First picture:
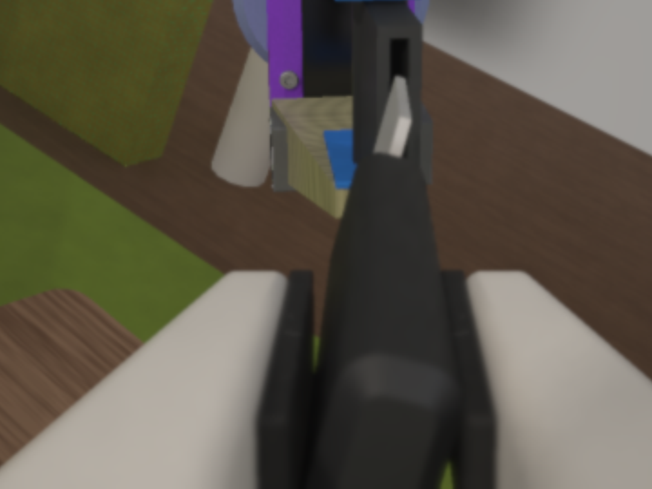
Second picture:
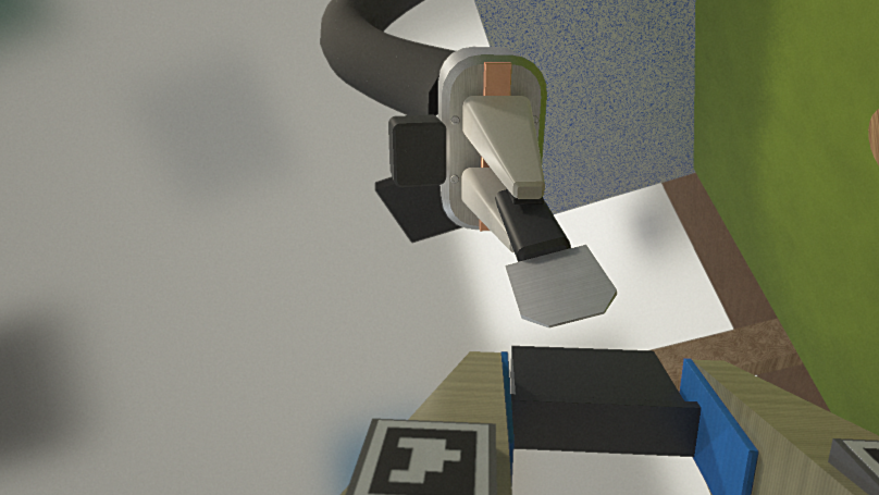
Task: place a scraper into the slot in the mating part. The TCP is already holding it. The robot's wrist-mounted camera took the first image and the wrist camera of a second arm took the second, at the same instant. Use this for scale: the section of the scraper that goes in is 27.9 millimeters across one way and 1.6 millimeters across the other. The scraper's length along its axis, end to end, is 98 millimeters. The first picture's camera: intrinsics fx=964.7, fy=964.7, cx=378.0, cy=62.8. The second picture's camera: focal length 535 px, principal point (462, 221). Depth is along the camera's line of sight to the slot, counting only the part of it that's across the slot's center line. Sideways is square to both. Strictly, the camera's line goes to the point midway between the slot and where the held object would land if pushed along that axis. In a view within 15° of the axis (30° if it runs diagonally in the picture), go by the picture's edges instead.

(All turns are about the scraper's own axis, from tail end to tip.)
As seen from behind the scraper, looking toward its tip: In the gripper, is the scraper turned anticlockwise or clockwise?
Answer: clockwise

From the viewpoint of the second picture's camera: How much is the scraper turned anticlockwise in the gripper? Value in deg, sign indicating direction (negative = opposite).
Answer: 15

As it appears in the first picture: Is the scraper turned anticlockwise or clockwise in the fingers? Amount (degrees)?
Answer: clockwise, 15°

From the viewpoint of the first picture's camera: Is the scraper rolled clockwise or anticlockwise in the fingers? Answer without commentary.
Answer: clockwise
